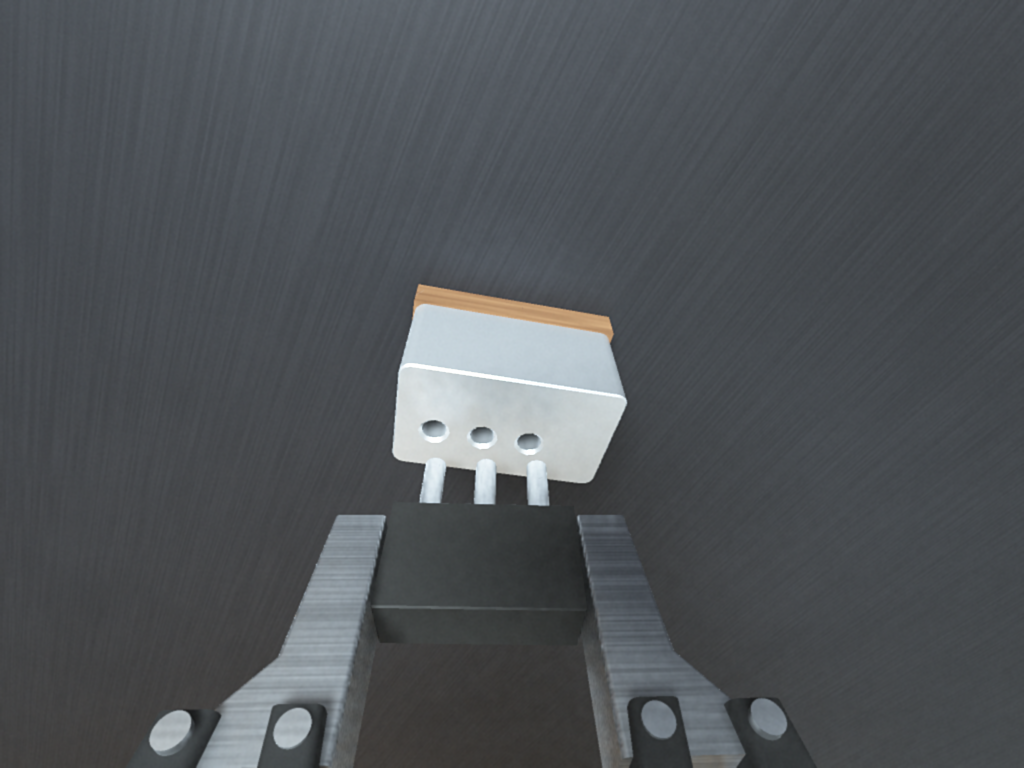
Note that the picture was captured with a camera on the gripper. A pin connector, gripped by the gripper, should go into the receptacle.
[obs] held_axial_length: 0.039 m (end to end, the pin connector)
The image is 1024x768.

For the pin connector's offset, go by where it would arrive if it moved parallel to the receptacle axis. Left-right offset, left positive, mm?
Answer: -1.3 mm
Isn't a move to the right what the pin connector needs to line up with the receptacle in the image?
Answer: No
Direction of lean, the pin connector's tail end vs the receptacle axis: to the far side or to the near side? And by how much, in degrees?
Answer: 1.1 degrees to the near side
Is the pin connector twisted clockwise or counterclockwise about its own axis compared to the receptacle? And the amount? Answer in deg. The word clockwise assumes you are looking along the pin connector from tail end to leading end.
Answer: 8.9 degrees counterclockwise
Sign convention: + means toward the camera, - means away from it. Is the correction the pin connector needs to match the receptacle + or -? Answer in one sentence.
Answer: The correction is +.
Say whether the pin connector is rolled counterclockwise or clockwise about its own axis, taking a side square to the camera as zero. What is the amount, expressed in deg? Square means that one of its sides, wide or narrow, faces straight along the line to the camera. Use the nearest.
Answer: 1.0 degrees counterclockwise
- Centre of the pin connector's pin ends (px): (486, 466)
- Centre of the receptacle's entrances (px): (482, 437)
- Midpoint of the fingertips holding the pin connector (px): (482, 539)
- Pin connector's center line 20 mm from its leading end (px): (483, 537)
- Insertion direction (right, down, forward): [-0.01, -0.62, 0.78]
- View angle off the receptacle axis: 44.8 degrees
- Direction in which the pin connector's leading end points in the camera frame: [-0.01, -0.61, 0.79]
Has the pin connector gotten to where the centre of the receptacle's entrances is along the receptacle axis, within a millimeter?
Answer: No
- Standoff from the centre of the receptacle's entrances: 7.8 mm
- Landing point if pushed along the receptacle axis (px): (487, 442)
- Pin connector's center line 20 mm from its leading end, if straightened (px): (483, 538)
